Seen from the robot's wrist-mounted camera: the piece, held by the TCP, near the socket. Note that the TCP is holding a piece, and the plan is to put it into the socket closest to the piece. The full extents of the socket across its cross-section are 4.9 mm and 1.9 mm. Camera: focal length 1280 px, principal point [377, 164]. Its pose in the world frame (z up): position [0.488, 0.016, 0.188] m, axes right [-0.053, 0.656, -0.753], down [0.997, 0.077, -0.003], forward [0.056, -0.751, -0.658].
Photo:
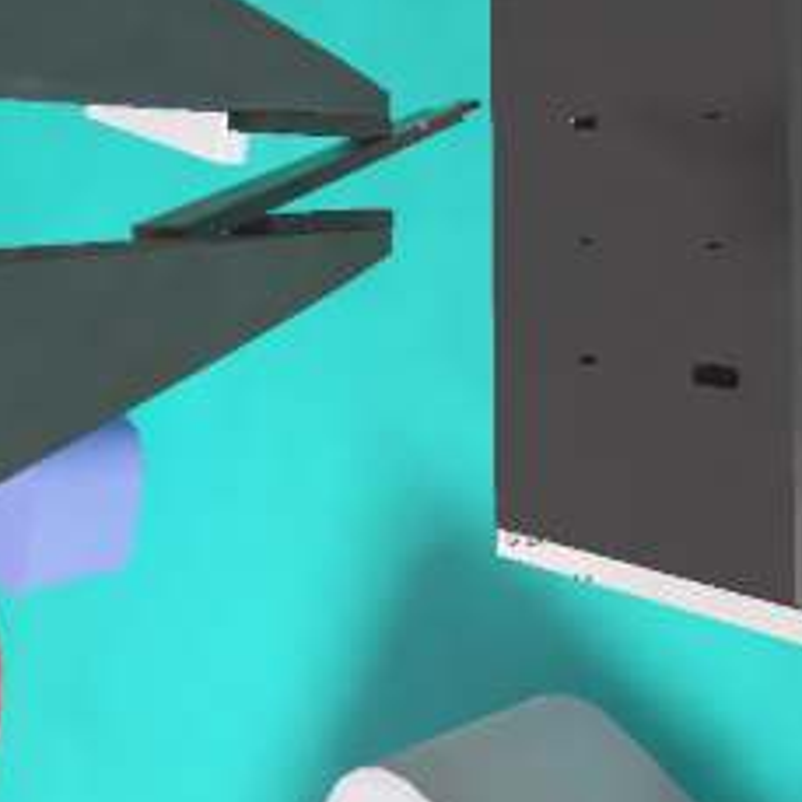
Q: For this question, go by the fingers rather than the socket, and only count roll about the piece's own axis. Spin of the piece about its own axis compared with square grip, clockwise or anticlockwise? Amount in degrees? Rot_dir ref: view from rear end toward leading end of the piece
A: Can't tell exactly from this view: probably between 30 deg clockwise and 9 deg anticlockwise. I'd look again from closer, or from another side.
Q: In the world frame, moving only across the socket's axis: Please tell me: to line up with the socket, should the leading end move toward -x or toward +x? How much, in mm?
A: +x, 2 mm
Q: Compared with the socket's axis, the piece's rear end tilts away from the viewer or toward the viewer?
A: toward
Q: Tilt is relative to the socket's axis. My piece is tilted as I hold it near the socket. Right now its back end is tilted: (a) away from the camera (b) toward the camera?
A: b
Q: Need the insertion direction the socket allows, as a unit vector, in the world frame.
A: [0.00, 0.00, -1.00]
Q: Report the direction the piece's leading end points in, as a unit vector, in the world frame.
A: [-0.25, -0.23, -0.94]
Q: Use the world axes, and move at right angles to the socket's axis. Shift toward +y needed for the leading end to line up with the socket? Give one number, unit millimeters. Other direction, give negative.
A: 6
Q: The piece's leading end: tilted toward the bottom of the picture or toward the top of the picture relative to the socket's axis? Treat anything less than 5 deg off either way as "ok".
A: up
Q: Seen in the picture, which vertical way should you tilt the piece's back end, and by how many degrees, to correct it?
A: Up, 14°
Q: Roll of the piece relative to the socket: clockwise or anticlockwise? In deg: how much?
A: Can't tell exactly from this view: somewhere between 13 deg clockwise and 25 deg anticlockwise. I'd look again from closer, or from another side.
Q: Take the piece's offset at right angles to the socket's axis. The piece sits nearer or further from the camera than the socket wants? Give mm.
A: Further, 6 mm.
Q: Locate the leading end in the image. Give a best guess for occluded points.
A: [469, 104]
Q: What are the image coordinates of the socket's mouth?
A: [584, 122]
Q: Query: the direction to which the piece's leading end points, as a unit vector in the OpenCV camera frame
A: [0.57, -0.26, 0.78]
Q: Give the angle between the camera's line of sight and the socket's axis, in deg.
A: 40 deg
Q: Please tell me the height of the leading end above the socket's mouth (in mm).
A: 21 mm
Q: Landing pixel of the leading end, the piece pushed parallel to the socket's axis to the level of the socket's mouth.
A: [558, 108]
